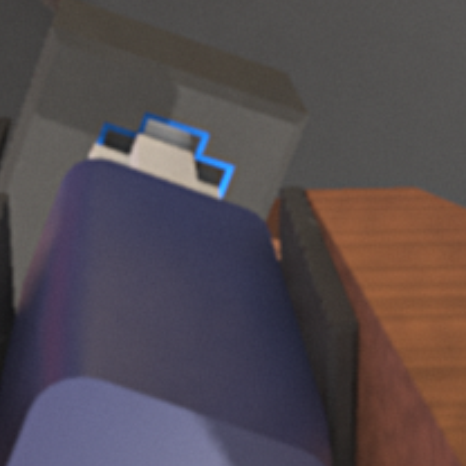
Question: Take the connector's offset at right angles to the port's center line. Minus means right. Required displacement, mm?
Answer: -1.1 mm
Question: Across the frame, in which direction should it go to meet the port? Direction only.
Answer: right
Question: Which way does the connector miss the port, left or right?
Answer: left
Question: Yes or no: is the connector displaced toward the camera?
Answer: Yes
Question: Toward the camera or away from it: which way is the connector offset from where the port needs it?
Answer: Toward
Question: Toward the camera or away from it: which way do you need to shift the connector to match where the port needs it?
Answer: Away
